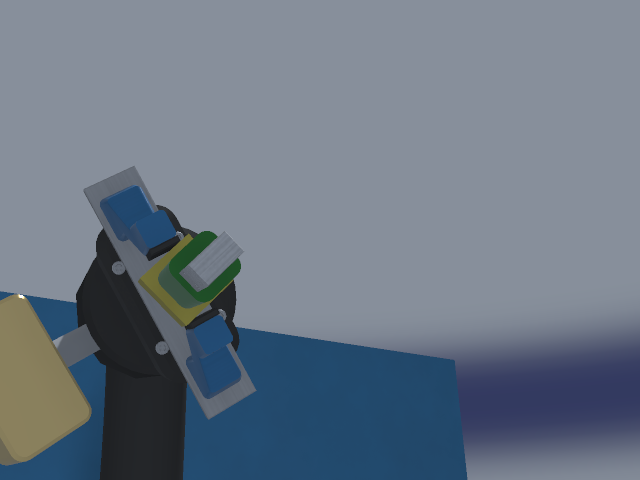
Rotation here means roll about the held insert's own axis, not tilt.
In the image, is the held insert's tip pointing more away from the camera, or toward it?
Toward
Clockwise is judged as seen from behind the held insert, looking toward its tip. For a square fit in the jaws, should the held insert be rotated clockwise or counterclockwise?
Counterclockwise
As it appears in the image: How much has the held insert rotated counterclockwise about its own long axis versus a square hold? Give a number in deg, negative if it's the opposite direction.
15
